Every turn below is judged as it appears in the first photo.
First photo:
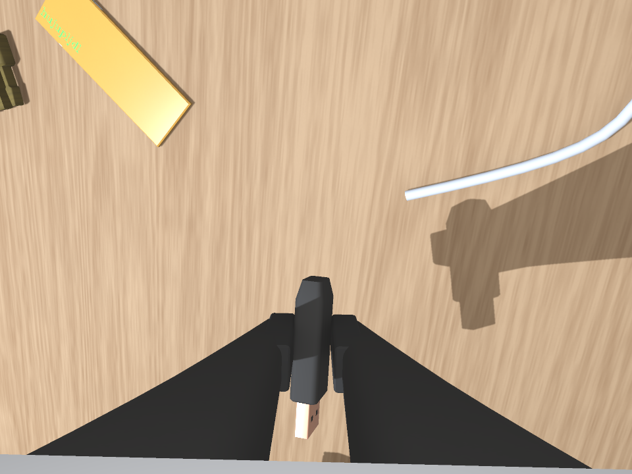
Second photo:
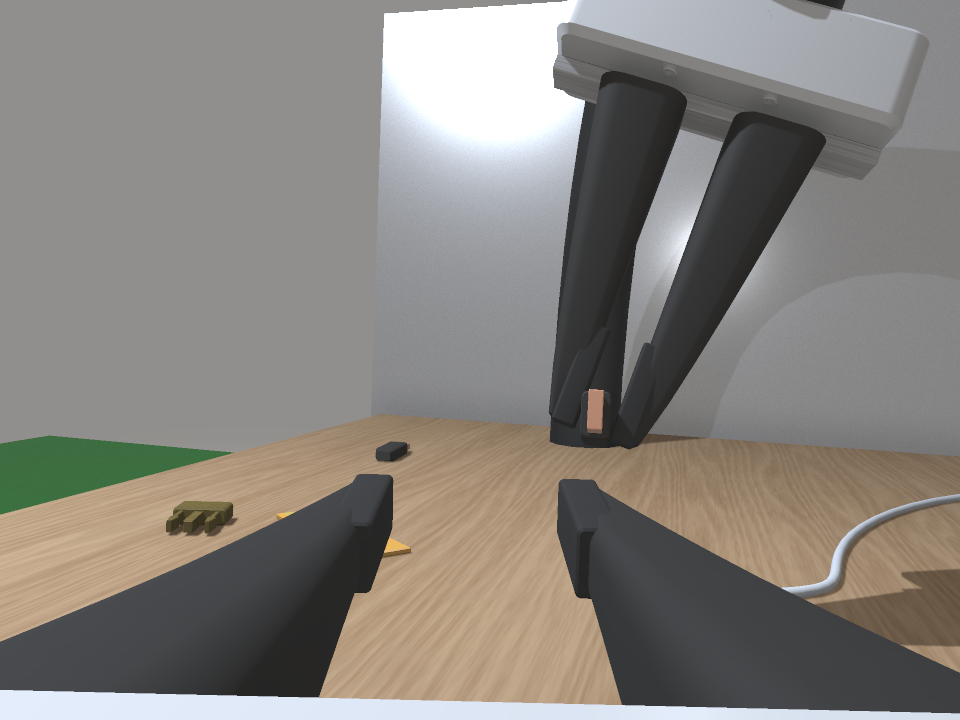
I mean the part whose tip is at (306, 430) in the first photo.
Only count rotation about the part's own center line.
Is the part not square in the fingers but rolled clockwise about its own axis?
yes

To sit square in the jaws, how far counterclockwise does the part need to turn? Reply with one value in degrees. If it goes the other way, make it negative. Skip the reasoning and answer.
17

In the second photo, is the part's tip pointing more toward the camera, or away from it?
toward
